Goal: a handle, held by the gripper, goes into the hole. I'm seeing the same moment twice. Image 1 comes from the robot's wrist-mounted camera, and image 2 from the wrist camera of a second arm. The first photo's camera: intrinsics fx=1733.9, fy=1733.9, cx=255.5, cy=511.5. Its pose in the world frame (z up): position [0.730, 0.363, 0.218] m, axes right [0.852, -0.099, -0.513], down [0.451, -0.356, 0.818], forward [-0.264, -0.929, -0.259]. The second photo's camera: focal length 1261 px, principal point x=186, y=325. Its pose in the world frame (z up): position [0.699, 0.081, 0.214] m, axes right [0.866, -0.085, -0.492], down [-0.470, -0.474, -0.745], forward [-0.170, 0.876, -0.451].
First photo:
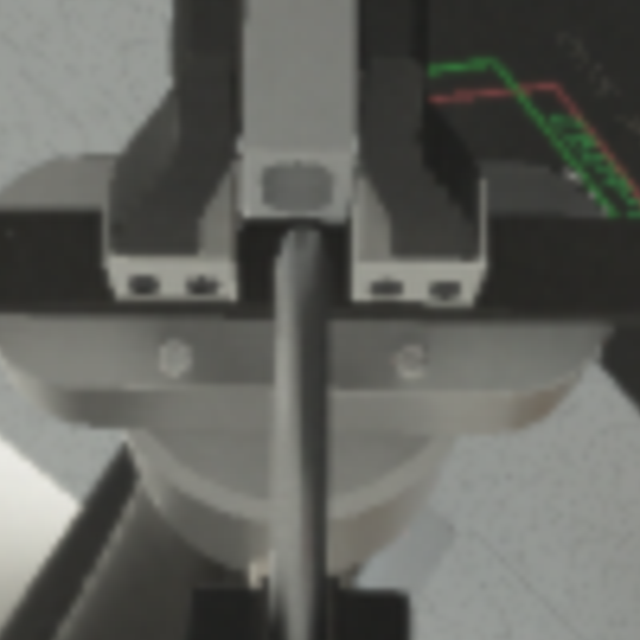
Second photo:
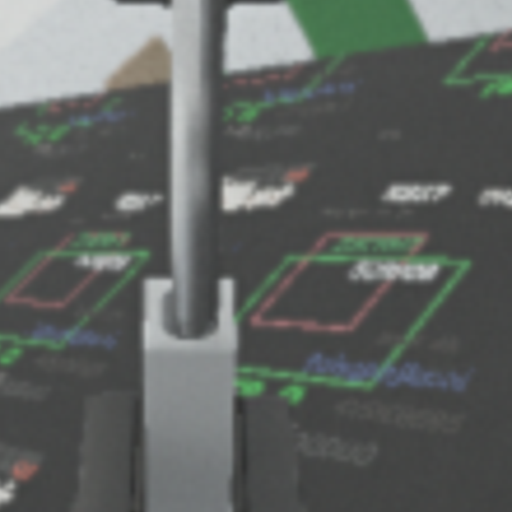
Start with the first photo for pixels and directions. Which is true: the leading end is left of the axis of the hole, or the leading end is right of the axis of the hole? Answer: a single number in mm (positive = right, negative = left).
0.7
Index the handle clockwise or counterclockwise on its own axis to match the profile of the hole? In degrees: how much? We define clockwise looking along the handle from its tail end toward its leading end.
0°
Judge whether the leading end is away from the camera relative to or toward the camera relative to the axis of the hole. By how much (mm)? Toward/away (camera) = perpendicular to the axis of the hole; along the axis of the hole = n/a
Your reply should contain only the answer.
Away, 6.3 mm
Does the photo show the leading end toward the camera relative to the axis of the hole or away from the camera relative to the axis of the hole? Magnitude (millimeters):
Away, 6.3 mm
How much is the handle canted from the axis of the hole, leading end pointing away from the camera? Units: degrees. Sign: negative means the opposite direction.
0
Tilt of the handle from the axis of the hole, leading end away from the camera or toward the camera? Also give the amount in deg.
0°
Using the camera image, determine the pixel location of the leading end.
x=304, y=240
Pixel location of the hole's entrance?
x=297, y=188
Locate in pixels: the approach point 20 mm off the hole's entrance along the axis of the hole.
x=293, y=382
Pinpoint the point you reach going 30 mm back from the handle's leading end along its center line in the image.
x=299, y=528
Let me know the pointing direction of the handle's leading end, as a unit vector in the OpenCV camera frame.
[0.02, -0.97, 0.25]
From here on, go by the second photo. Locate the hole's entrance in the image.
x=189, y=311
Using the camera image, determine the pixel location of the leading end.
x=196, y=322
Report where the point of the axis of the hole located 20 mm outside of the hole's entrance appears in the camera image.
x=190, y=164
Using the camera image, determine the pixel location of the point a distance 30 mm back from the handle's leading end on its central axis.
x=198, y=81
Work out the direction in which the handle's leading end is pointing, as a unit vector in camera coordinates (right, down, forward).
[0.00, 0.82, 0.57]
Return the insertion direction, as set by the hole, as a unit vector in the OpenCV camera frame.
[0.00, 0.82, 0.57]
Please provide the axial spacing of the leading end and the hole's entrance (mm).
2.8 mm
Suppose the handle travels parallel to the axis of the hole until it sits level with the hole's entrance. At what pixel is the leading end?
x=196, y=342
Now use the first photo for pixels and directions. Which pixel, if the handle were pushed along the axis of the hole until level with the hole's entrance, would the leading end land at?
x=304, y=214
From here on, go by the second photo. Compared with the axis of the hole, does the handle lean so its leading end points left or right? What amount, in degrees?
0°
